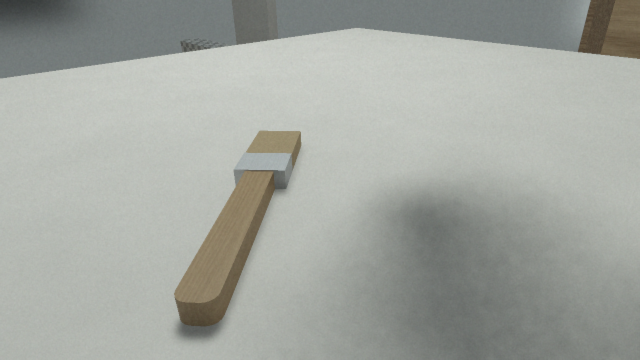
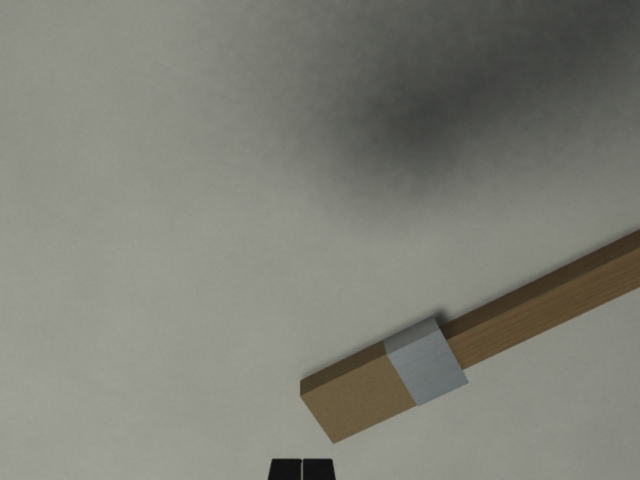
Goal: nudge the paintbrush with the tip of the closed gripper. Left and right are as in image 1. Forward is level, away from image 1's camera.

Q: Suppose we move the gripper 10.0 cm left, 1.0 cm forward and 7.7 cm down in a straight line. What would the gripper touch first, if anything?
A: Nothing
